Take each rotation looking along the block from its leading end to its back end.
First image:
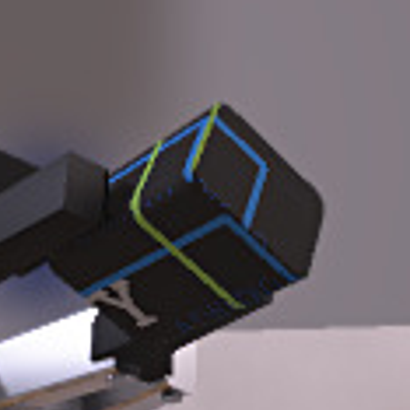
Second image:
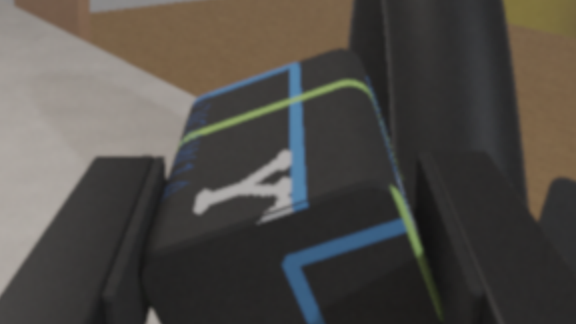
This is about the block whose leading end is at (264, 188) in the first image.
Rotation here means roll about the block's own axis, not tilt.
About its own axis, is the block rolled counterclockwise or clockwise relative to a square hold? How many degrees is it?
19.8° clockwise
